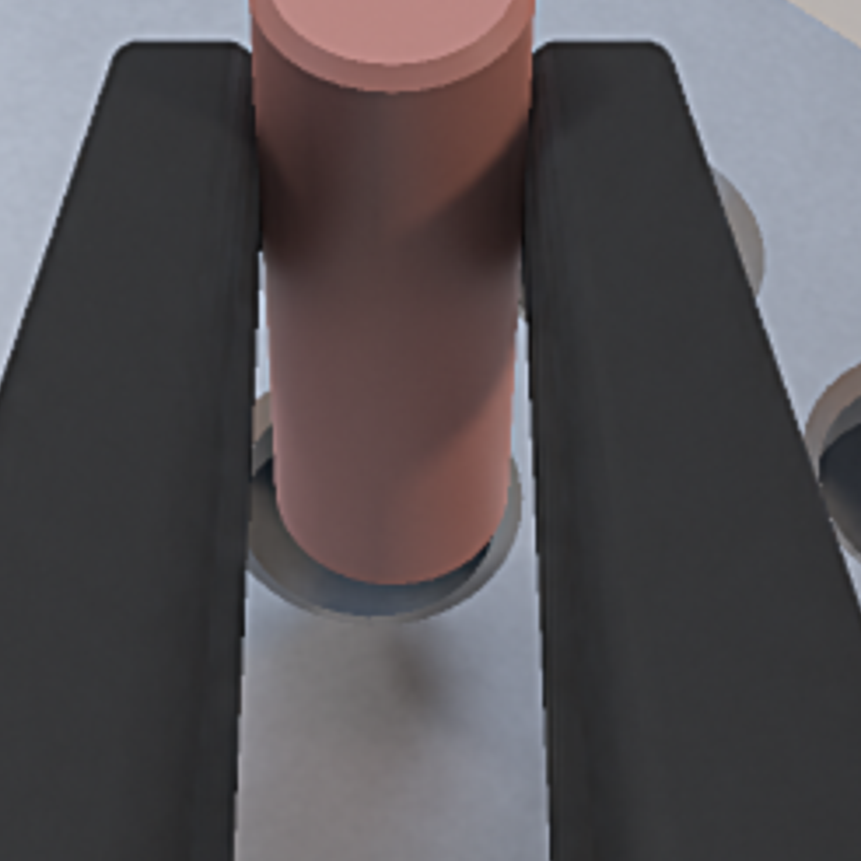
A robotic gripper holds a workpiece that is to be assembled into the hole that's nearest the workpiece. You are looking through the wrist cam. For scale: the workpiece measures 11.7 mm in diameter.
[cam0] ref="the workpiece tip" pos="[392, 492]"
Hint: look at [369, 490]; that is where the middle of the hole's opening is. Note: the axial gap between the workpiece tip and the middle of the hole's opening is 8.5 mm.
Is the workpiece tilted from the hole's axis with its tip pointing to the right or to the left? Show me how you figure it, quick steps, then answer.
Tip at [392, 492]
30 mm back along its center line: [392, 115]
If it were straight, that would be at [457, 117]
The difference has a component of 64.7 px to the left
At about 23.41 px/mm, that's 64.7 / 23.41 = 2.8 mm
Its rear end leans asin(2.8 / 30) = 5° that way, so its tip points to the right
Answer: right
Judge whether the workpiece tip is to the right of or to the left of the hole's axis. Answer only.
right
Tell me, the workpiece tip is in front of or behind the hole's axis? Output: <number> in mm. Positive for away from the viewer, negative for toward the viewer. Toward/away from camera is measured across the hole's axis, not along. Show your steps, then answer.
Tip at [392, 492], hole at [369, 490]
Gap along the axis ≈ 8.5 mm
Pushed straight in, it lands at [377, 578]
Its miss has a component of 85.3 px toward the viewer
Scale that way ≈ 16.06 px/mm
Offset = 85.3 / 16.06 = 5.3 mm
Answer: -5.3
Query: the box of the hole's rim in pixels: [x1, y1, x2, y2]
[237, 381, 499, 604]
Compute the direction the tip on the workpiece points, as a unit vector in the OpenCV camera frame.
[0.00, 0.61, 0.80]
